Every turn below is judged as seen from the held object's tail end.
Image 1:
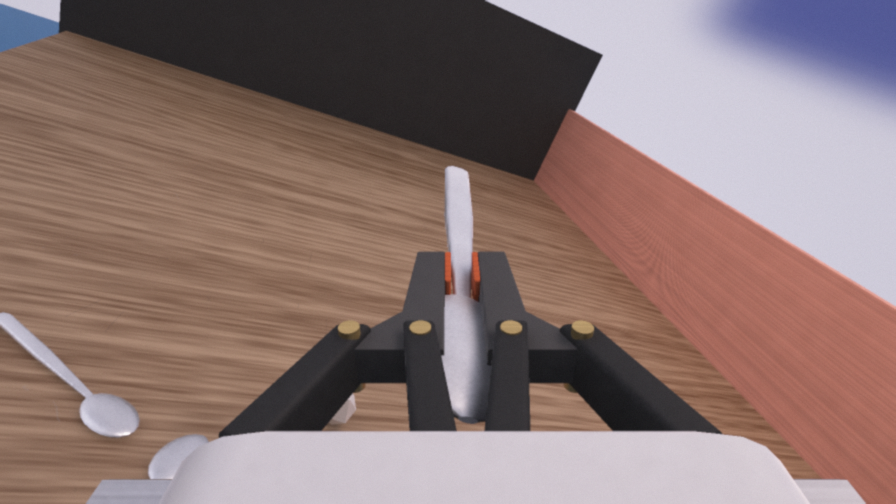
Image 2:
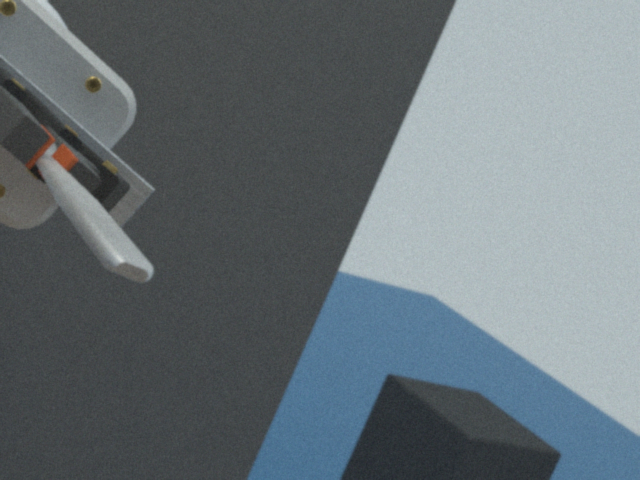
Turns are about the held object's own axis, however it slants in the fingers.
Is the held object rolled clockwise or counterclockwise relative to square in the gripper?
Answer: clockwise
